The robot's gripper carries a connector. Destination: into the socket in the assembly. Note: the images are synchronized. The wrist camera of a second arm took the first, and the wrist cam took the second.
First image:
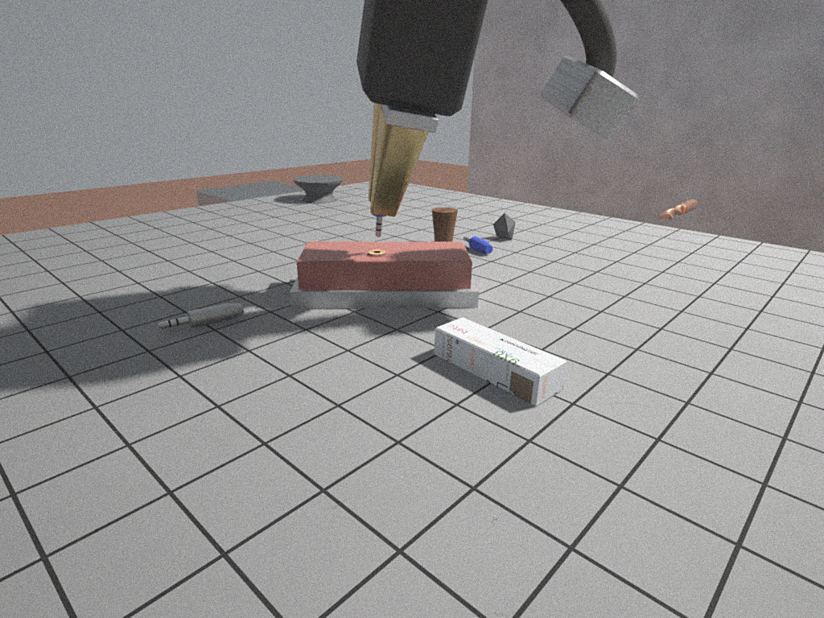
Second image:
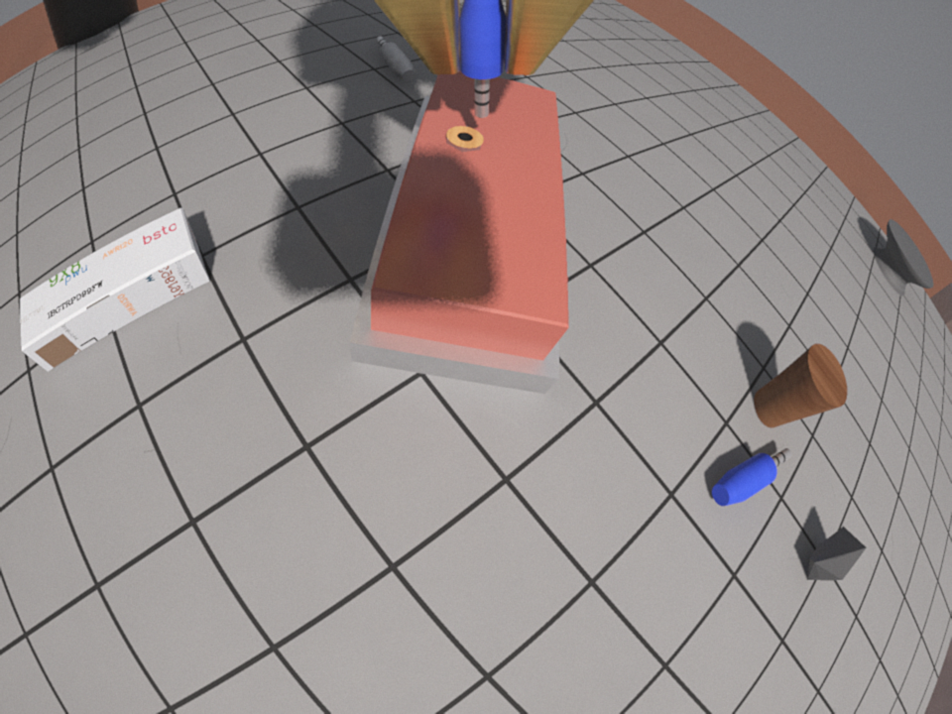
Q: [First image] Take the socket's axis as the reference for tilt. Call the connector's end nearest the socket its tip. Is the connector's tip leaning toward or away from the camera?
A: It's leaning away from the camera.

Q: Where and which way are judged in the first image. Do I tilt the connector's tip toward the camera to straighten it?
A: Yes.

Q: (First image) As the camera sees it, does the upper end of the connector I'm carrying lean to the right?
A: Yes

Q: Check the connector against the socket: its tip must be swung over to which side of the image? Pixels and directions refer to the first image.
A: Right

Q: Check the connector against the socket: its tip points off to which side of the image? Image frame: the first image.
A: Left

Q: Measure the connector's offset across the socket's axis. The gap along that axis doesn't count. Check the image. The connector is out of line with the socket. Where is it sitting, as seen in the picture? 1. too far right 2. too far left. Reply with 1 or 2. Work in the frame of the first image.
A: 1

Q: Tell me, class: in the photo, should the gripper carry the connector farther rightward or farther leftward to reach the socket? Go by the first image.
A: It should carry it farther leftward.

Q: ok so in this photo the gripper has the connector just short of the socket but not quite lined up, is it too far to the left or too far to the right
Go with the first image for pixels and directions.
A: too far to the right

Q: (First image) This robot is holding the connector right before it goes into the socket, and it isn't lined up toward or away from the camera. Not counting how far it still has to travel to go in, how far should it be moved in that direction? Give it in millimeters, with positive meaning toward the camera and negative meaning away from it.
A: +2.7 mm

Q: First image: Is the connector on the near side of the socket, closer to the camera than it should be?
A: No
